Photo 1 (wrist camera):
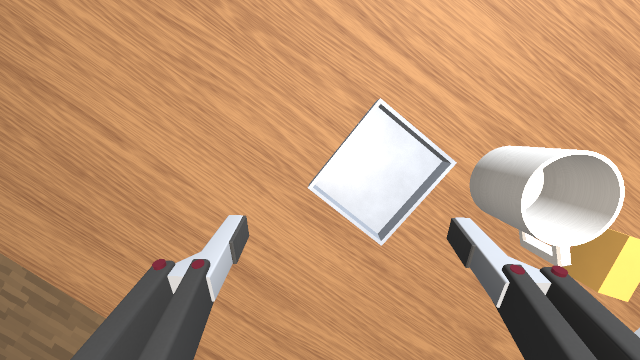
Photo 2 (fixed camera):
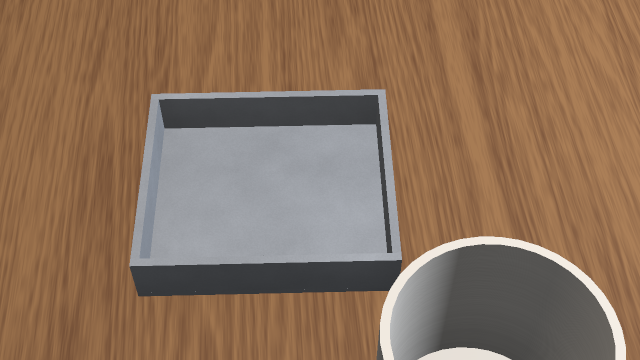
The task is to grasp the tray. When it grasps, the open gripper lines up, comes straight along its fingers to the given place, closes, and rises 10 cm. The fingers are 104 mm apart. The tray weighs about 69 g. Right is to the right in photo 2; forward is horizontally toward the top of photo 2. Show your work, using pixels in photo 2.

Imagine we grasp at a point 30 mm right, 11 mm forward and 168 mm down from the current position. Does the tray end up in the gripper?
Open fingertips: [208, 74] and [330, 187]
Their height above the table: 7 mm
Way in: clear.
The fingers overlap it by 20 mm from their tips.
Width at the pads: 18 mm
Once gripped, the pads press on it head-on.
Weight: about 69 g
Center of mass: [269, 193]
The pads can hold that.
Answer: Yes.
